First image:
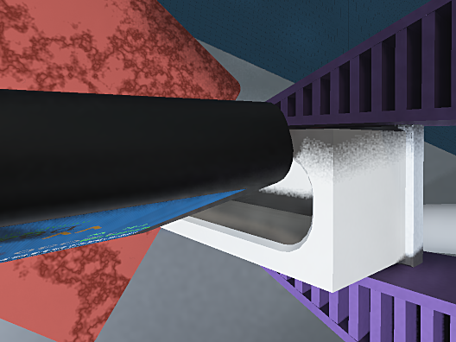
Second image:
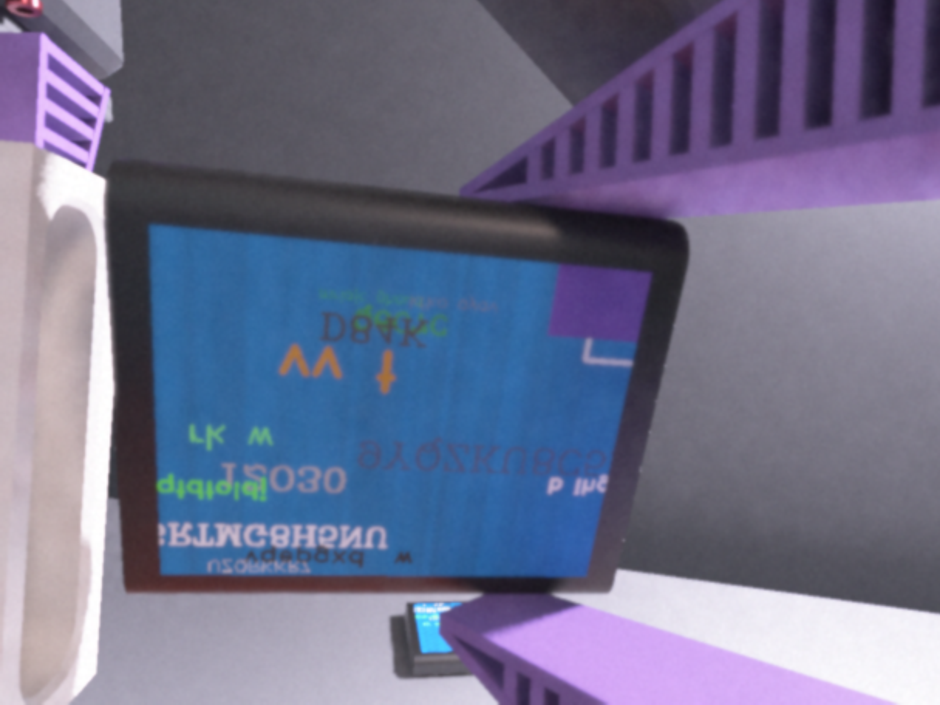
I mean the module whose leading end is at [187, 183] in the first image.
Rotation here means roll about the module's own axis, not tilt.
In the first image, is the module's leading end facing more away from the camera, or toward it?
away
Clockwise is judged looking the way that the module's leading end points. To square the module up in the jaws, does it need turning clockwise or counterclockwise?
clockwise
